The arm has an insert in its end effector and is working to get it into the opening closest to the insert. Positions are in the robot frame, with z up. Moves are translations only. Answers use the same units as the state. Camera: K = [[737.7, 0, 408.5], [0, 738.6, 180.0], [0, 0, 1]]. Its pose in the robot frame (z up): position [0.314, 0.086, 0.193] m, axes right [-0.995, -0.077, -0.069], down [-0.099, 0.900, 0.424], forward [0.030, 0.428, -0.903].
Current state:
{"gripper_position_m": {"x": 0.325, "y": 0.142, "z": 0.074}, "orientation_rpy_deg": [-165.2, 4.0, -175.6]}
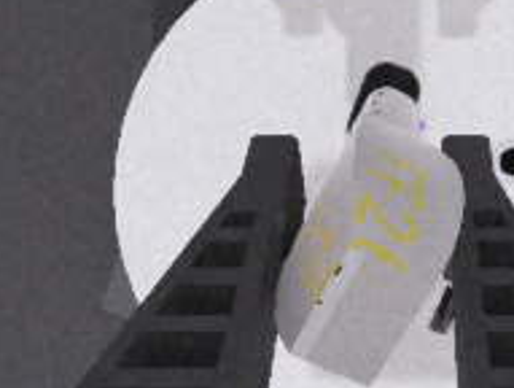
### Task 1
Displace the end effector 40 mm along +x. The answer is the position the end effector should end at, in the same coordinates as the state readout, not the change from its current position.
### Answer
{"x": 0.365, "y": 0.142, "z": 0.074}
